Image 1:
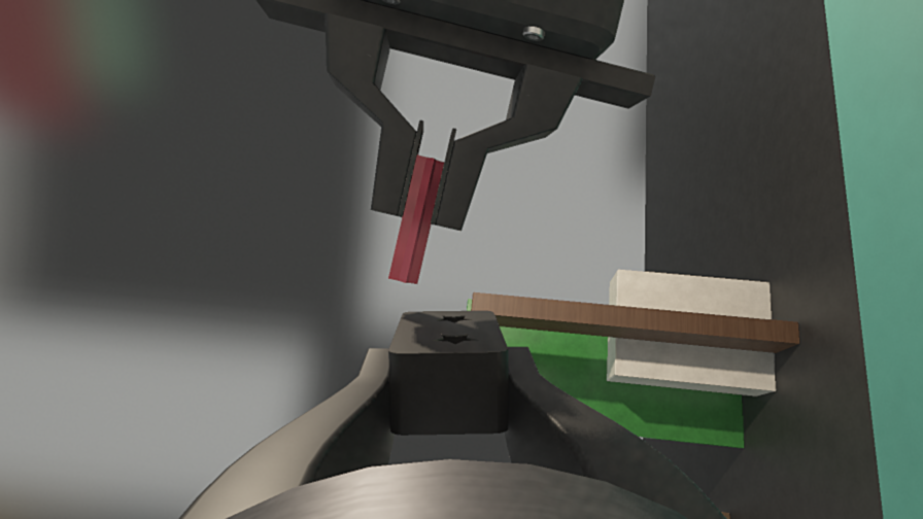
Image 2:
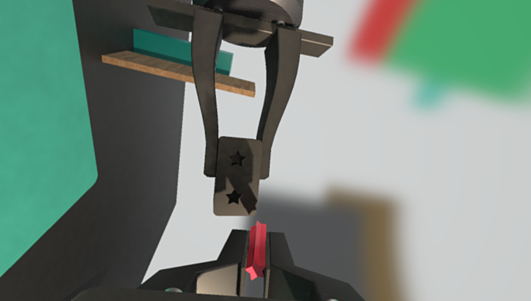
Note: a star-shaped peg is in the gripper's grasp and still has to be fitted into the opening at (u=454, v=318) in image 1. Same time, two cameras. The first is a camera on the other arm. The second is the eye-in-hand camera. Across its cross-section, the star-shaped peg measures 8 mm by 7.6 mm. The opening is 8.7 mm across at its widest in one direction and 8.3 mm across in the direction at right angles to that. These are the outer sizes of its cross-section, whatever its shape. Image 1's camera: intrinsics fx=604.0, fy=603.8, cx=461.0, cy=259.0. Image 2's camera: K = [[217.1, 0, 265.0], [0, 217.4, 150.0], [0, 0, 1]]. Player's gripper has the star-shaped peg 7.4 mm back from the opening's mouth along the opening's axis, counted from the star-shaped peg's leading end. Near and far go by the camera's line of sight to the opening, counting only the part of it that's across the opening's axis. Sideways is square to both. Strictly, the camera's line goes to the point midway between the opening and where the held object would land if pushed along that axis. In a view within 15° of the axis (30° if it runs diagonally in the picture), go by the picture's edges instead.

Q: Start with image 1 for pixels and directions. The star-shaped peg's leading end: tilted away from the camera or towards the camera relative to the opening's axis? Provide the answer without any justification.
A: Towards
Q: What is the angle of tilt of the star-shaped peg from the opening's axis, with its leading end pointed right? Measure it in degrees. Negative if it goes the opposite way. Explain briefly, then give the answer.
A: Leading end at [401, 280]
30 mm back along its center line: [427, 167]
If it were straight, that would be at [399, 164]
The difference has a component of 28.0 px right
At about 3.91 px/mm, that's 28.0 / 3.91 = 7.2 mm
Its rear end leans asin(7.2 / 30) = 14° that way, so its leading end points left
Answer: -14
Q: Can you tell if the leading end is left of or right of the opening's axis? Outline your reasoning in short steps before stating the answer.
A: Leading end at [401, 280], opening at [454, 318]
Gap along the axis ≈ 7.4 mm
Pushed straight in, it lands at [402, 309]
Its miss has a component of 51.5 px left
Scale that way ≈ 4.0 px/mm
Offset = 51.5 / 4.0 = 12.9 mm
Answer: Left
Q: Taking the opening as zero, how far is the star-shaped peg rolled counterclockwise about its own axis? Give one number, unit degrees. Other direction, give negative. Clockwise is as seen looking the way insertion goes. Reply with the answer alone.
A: 18
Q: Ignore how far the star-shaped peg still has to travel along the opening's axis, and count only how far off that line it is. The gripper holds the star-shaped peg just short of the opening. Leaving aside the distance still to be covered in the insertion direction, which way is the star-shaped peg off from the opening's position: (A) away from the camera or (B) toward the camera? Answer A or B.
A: A
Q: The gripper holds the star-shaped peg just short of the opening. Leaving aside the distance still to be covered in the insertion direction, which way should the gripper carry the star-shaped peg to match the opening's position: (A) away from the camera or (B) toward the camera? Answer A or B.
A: B
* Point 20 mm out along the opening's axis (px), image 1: [453, 235]
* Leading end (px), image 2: [259, 227]
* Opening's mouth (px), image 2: [233, 197]
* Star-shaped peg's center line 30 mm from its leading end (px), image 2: [256, 266]
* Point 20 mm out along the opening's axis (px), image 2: [238, 211]
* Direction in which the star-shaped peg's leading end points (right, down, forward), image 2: [0.00, -0.13, 0.99]
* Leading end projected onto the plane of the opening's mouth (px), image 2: [256, 221]
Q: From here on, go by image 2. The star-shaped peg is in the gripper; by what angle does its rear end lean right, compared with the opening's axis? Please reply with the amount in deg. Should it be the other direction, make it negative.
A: -14
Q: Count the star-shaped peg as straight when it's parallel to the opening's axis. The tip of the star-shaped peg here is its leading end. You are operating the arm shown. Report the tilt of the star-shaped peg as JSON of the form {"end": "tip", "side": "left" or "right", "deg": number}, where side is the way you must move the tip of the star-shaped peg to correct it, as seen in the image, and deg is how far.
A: {"end": "tip", "side": "left", "deg": 14}
